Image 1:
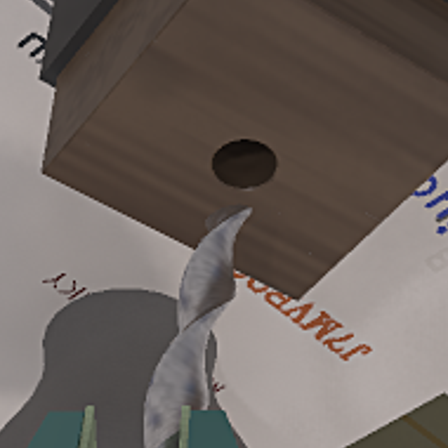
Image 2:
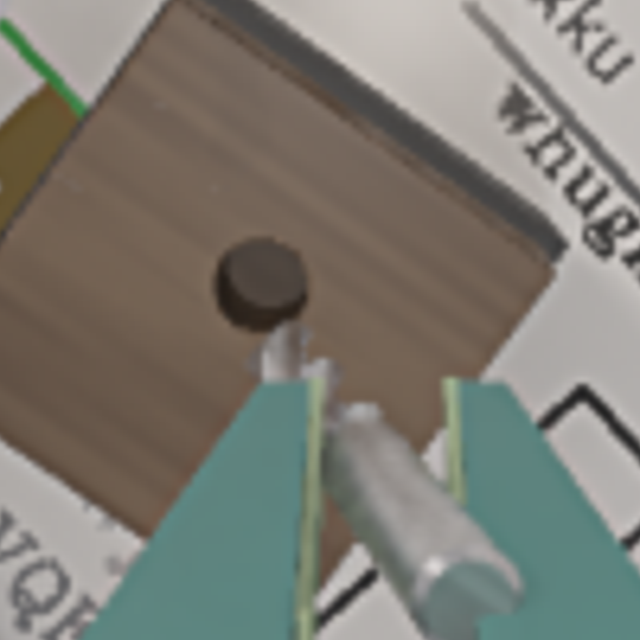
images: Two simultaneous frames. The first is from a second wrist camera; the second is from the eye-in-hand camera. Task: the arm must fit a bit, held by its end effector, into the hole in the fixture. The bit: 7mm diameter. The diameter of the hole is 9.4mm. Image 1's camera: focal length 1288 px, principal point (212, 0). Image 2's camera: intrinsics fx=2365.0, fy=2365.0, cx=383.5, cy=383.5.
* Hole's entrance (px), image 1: (244, 165)
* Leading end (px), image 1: (228, 216)
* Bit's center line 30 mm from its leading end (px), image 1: (179, 391)
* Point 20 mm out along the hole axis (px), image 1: (246, 268)
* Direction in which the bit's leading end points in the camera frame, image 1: [0.19, -0.52, 0.83]
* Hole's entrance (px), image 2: (261, 286)
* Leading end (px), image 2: (277, 348)
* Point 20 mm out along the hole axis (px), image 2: (249, 313)
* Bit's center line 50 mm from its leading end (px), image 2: (376, 479)
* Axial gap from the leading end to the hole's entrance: 0.0144 m
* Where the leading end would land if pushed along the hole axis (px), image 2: (284, 327)
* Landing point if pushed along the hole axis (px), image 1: (228, 144)
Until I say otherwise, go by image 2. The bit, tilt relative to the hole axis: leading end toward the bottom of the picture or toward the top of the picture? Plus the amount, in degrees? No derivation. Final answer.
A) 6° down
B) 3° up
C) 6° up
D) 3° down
B
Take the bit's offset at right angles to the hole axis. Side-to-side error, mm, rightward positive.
2.3 mm
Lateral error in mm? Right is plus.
2.3 mm
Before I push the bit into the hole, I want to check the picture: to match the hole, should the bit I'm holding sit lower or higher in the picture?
higher
